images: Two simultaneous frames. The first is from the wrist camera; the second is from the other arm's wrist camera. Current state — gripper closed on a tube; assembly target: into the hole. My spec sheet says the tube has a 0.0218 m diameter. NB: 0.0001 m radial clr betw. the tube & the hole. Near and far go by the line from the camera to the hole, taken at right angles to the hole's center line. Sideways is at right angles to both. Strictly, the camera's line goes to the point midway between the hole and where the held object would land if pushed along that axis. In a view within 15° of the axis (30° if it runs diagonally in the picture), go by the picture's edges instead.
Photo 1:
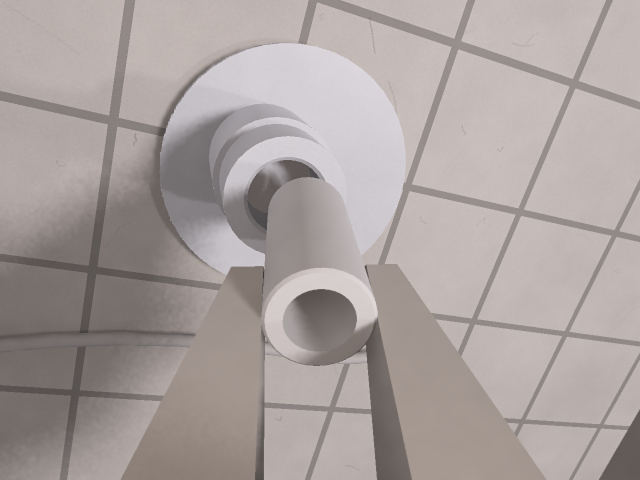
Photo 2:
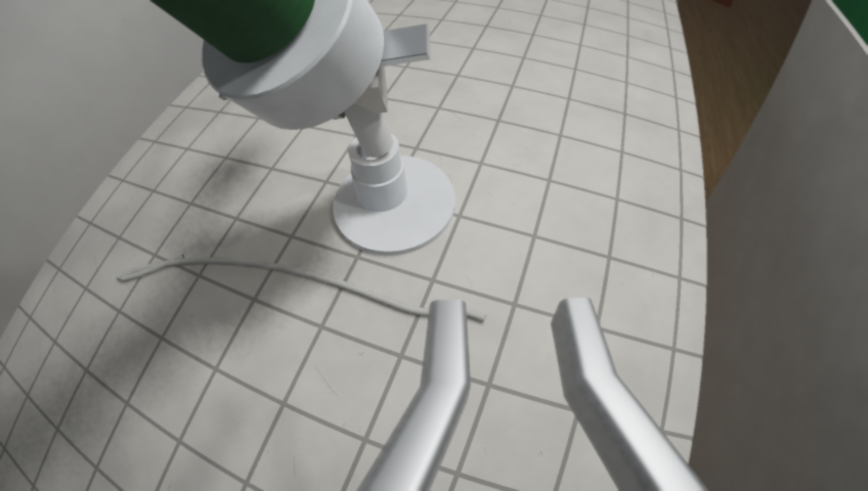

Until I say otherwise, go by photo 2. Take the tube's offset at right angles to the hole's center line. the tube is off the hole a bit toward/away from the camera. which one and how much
toward, 4.5 mm

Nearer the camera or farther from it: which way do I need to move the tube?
Farther from it.

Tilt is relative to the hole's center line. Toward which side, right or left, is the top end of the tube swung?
left

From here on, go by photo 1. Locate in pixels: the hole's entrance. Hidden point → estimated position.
(286,199)

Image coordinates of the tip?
(307,214)

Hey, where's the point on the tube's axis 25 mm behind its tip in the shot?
(311,254)

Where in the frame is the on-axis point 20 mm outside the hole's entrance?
(300,223)

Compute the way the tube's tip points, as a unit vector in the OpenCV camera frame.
[-0.07, -0.42, 0.90]

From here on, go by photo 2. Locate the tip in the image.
(378,145)

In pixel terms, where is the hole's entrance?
(373,147)

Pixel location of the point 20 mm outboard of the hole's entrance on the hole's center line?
(368,126)

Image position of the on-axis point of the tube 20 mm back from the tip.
(368,124)

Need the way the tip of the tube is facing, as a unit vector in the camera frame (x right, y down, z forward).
[0.22, 0.52, 0.83]

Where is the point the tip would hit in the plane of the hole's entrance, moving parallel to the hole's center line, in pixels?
(379,150)

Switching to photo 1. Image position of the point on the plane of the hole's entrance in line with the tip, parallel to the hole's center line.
(303,208)

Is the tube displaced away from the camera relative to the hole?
Yes

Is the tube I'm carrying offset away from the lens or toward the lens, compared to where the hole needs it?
It's offset away from the lens.
